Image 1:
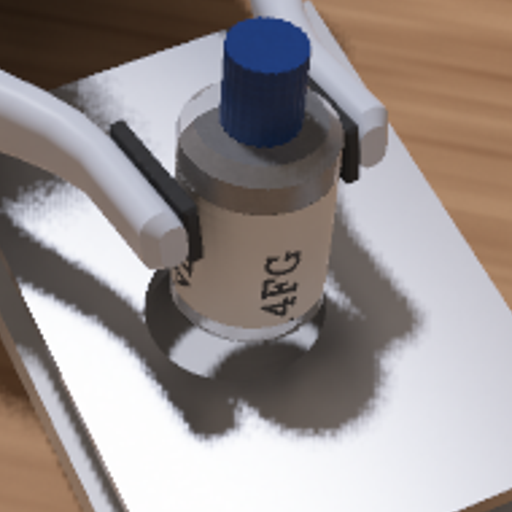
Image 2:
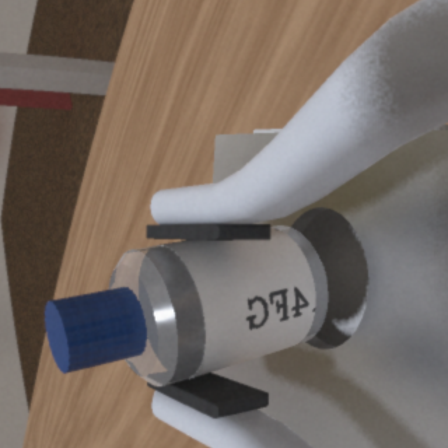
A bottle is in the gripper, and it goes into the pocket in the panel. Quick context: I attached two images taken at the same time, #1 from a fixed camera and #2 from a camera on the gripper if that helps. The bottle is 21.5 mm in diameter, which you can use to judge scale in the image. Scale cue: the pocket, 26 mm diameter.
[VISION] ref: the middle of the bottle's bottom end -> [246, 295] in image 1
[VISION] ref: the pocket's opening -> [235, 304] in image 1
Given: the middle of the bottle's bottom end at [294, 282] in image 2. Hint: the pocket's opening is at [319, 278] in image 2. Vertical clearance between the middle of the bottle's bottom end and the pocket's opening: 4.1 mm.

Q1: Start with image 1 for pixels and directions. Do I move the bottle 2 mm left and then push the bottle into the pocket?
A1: Not yet. Tilt the bottle's rear end 4° left and 7° to the near side, pivoting on its leading end. Then make that move, and slide it straight in.
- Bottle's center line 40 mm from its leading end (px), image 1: [265, 73]
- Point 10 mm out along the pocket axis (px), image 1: [233, 262]
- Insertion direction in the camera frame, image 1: [0.00, 0.51, 0.86]
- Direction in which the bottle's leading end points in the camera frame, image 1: [-0.07, 0.62, 0.78]
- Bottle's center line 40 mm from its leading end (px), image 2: [85, 331]
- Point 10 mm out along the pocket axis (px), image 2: [274, 281]
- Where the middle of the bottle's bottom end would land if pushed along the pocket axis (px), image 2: [312, 281]
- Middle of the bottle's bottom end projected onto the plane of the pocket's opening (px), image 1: [246, 312]
